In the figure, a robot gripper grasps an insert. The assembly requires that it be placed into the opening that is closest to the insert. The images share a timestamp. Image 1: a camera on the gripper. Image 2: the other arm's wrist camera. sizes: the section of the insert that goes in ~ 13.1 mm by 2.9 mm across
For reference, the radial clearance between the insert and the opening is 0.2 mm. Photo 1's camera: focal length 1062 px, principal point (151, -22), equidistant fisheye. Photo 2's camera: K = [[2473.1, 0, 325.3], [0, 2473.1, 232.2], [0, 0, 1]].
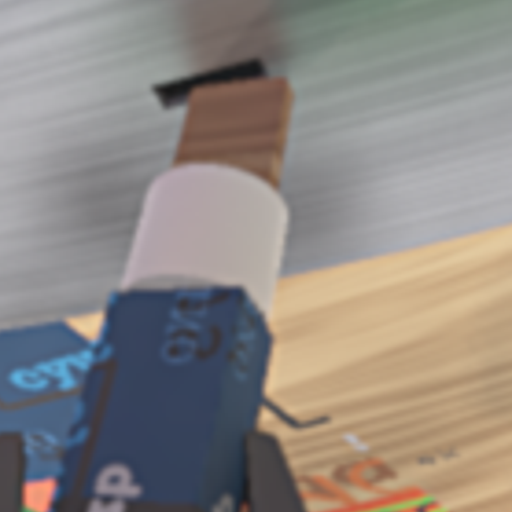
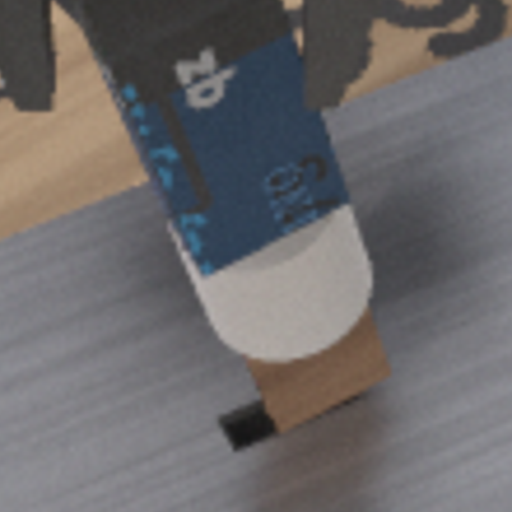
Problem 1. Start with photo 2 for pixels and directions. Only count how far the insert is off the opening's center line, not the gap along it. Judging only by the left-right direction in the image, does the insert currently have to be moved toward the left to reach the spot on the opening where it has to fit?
Yes
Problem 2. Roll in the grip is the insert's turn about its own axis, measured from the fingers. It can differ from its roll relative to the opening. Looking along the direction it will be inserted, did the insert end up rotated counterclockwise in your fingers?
Yes
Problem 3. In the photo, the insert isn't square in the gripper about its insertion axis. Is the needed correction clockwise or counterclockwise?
Clockwise
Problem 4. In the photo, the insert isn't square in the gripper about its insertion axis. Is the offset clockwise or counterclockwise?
Counterclockwise
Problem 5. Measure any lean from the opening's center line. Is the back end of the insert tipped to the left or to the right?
left
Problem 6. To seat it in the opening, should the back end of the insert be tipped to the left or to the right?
right
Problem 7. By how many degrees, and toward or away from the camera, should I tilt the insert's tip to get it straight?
2 degrees, toward the camera.
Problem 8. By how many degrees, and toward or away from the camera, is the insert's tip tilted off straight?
2 degrees, away from the camera.
